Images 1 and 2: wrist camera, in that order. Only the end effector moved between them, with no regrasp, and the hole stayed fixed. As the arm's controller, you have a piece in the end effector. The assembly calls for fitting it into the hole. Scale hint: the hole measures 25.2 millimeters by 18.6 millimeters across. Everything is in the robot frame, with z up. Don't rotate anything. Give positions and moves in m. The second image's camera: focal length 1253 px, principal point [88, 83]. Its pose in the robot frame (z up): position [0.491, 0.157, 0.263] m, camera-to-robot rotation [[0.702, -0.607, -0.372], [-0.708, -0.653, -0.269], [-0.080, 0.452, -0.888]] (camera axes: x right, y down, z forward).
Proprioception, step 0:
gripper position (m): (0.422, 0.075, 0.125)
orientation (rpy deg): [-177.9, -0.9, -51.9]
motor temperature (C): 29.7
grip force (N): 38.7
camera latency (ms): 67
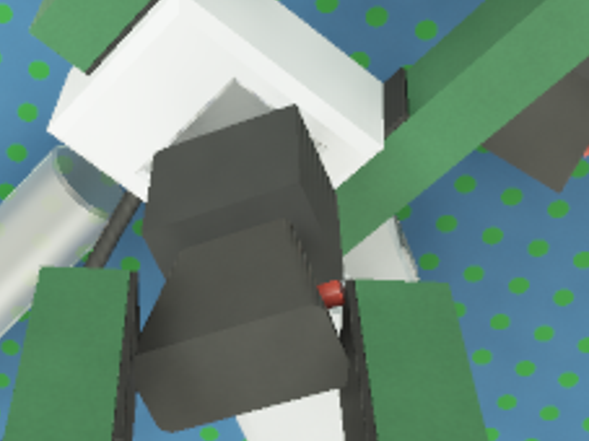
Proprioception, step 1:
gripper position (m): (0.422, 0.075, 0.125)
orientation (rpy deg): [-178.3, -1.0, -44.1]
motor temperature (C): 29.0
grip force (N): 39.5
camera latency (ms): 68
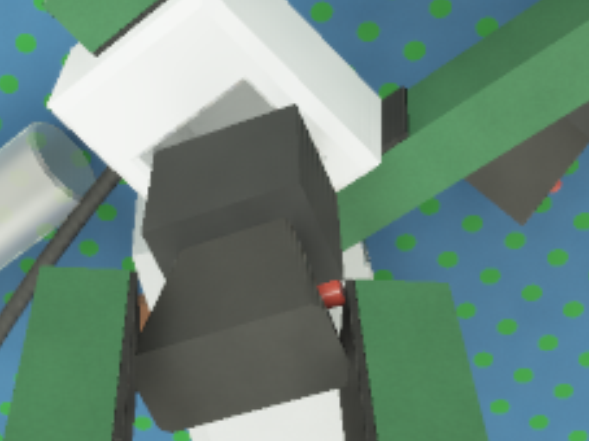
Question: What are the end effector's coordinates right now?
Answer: (0.422, 0.075, 0.125)
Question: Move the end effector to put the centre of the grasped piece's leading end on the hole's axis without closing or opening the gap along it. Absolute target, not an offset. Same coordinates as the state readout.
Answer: (0.417, 0.075, 0.124)
